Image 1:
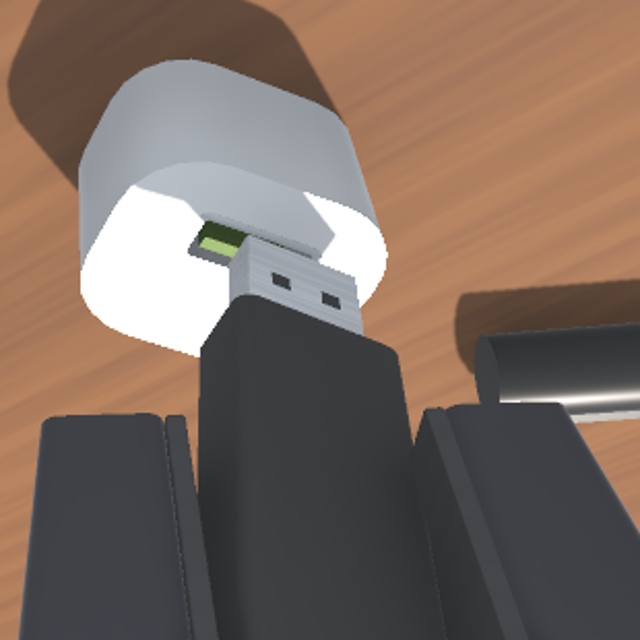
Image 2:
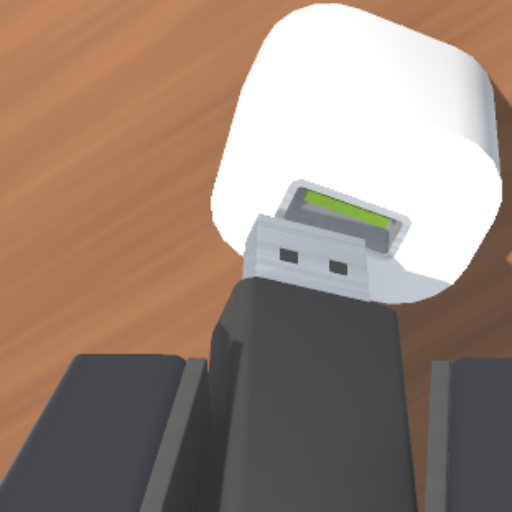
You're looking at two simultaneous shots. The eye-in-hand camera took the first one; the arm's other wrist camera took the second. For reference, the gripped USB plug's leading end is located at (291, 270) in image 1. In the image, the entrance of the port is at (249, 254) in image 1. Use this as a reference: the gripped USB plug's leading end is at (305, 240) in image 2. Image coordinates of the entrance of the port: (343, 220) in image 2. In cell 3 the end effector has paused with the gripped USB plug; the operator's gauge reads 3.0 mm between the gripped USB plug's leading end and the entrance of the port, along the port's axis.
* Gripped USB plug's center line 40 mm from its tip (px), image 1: (316, 605)
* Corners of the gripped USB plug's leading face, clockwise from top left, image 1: (248, 232), (357, 275), (333, 306), (226, 265)
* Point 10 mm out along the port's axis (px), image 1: (261, 321)
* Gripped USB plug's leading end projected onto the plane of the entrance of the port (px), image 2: (308, 223)
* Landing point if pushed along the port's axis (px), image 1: (287, 251)

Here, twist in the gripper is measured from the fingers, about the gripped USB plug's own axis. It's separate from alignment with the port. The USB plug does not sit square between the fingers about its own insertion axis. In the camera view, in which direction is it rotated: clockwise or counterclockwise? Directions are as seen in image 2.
Clockwise

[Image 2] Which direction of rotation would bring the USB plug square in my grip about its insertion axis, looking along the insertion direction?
Counterclockwise

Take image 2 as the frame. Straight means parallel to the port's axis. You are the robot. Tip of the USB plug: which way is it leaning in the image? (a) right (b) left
b

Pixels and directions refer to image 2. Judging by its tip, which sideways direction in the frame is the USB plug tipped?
Left

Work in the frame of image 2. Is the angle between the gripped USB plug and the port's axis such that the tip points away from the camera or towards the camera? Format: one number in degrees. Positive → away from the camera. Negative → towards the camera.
-1.5

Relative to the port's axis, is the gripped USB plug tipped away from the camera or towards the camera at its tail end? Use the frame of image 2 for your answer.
Away

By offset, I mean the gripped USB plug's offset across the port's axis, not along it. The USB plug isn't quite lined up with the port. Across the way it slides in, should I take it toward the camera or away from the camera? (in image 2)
toward

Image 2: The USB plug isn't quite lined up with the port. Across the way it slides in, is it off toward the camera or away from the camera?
away
